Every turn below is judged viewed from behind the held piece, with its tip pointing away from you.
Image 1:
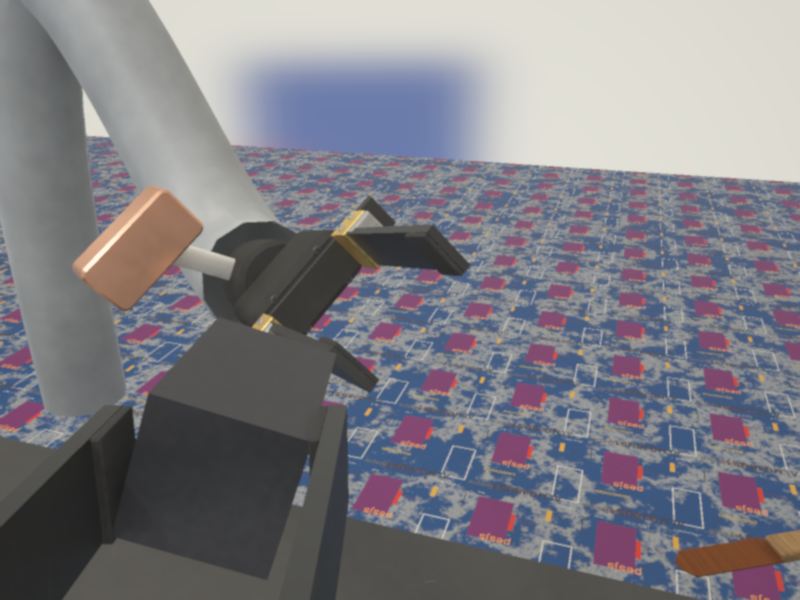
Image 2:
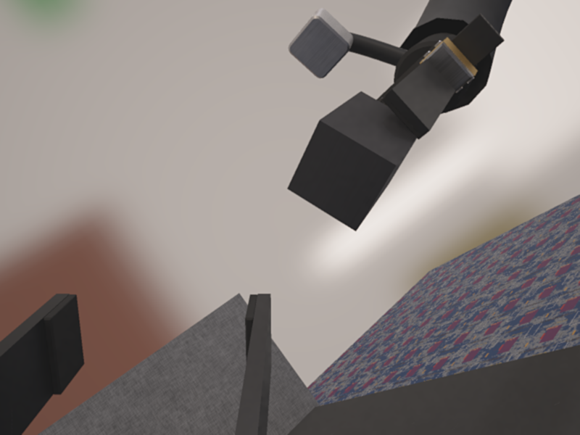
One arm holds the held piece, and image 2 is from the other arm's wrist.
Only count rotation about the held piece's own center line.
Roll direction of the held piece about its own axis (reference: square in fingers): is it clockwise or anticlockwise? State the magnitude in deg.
Clockwise, 18.4°
